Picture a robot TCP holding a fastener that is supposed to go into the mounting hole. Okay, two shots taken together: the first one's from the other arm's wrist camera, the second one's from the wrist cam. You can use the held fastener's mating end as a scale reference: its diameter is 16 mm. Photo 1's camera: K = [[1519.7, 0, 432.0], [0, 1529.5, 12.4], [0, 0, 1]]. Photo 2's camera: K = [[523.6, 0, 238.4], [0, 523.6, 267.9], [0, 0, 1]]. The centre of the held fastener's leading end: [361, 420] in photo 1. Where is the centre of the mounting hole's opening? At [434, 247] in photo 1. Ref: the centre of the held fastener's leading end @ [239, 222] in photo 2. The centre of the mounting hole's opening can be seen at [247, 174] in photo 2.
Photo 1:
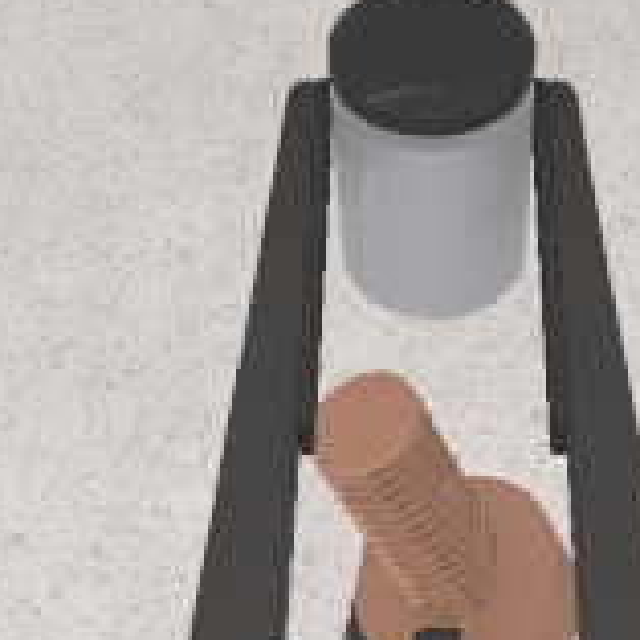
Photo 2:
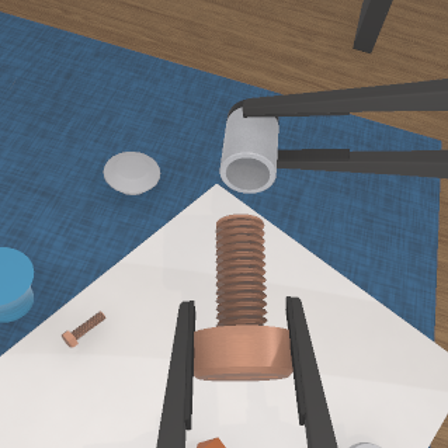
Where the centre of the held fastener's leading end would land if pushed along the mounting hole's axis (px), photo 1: [349, 255]
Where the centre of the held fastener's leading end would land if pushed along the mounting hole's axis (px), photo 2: [246, 154]
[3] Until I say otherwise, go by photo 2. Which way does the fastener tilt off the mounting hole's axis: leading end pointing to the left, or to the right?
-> Left
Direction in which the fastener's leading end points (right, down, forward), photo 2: [-0.02, -0.96, 0.29]
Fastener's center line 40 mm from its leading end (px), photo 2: [242, 347]
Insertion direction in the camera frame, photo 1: [-0.01, -0.76, -0.65]
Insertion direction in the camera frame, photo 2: [0.08, -0.81, 0.57]
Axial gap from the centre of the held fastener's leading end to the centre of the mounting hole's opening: 31.7 mm
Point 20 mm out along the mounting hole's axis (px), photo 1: [436, 355]
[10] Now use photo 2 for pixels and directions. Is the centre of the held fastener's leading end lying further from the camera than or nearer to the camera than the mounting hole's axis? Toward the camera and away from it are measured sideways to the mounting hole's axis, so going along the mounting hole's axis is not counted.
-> Nearer
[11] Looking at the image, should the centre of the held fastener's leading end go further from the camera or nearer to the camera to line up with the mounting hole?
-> Further
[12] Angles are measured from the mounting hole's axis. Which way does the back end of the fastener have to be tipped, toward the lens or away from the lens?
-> Toward the lens
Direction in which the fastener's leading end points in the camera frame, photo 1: [-0.34, -0.74, -0.58]
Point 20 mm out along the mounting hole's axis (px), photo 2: [243, 215]
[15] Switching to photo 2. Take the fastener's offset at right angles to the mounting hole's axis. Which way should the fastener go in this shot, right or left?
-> It should go right.
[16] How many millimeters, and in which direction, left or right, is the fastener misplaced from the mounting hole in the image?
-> 1.1 mm, left
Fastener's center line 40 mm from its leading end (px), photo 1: [463, 585]
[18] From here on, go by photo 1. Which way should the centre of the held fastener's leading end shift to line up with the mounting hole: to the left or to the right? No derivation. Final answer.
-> Right
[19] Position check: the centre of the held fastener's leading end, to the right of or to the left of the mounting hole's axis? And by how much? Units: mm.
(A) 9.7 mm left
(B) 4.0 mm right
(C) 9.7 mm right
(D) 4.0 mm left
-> A
